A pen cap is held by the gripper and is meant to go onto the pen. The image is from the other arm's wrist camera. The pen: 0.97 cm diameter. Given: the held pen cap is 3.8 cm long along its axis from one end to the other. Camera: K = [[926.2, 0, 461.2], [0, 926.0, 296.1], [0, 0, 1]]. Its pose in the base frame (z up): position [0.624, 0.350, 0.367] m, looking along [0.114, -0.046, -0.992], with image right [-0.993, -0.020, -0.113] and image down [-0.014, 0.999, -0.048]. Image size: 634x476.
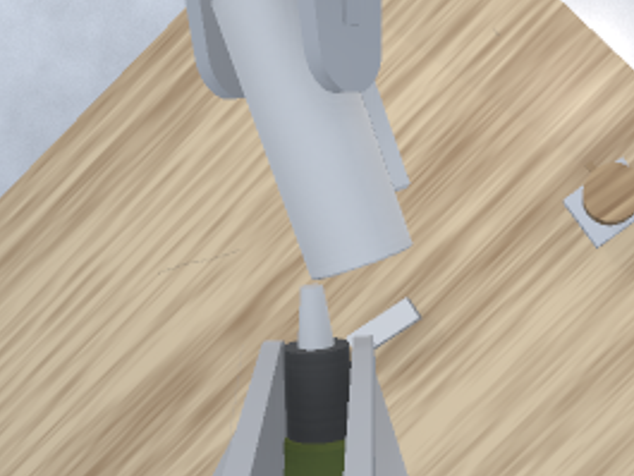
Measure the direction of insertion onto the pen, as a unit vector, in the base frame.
[-0.03, 0.97, -0.25]
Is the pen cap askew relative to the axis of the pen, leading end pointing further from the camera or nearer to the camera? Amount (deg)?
nearer, 5°
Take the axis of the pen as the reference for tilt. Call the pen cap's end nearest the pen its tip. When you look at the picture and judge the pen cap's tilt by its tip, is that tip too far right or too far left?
The tip is too far right.
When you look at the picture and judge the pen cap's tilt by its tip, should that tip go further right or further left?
The tip should go further left.
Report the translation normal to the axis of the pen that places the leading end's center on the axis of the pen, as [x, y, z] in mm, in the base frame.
[5.8, 1.4, 4.7]
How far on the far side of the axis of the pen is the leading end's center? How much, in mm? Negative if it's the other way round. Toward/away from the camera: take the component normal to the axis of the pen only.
3.2
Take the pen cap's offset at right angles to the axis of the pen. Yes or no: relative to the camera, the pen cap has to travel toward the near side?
Yes
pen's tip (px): (311, 286)
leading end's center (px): (362, 262)
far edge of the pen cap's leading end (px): (362, 259)
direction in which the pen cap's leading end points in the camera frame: [0.32, 0.94, 0.14]
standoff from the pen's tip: 2.1 mm
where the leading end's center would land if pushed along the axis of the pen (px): (363, 278)
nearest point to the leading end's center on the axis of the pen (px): (310, 270)
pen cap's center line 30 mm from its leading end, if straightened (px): (348, 32)
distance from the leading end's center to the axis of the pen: 7.6 mm
